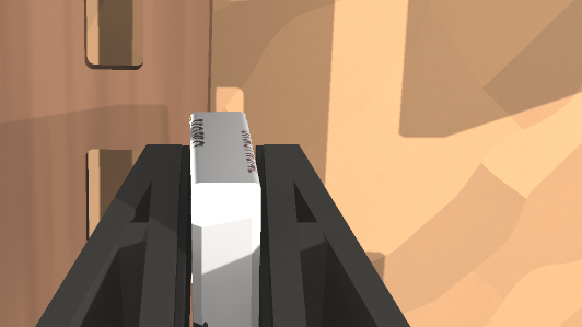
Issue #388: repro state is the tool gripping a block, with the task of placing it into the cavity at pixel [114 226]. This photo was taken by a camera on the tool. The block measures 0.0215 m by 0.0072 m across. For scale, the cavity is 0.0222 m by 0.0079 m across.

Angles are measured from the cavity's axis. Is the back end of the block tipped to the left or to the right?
right
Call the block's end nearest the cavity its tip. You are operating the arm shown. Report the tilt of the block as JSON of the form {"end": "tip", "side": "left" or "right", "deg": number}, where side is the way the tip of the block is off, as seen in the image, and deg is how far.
{"end": "tip", "side": "left", "deg": 2}
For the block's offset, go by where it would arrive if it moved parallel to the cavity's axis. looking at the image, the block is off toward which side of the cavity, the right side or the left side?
the right side
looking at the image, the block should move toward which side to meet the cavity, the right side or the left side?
the left side
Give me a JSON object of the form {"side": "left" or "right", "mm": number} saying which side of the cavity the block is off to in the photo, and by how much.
{"side": "right", "mm": 13}
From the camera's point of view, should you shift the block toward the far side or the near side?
The far side
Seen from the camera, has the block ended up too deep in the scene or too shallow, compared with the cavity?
Too shallow
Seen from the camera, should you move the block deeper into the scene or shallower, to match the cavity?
Deeper
